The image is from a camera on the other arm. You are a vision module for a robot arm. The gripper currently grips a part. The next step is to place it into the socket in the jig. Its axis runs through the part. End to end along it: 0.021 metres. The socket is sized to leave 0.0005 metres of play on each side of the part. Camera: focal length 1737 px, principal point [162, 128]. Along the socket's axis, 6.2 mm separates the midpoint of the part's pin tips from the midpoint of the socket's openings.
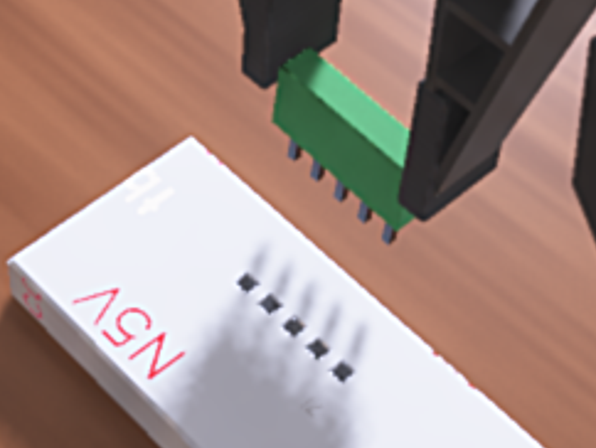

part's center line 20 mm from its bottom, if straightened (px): [352, 112]

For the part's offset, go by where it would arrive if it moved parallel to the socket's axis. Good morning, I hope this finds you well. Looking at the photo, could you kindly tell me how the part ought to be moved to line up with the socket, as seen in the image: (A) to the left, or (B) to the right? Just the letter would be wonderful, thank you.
A

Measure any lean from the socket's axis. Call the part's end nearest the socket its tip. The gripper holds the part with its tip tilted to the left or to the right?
The tip is tilted to the left.

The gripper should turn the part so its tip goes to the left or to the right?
So the tip goes to the right.
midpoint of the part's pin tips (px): [340, 197]

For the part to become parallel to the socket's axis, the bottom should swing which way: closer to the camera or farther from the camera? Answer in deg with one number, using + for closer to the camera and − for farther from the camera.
0
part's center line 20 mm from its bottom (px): [358, 113]

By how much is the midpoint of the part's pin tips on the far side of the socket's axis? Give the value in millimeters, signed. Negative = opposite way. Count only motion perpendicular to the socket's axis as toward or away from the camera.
+20
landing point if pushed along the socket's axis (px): [336, 221]
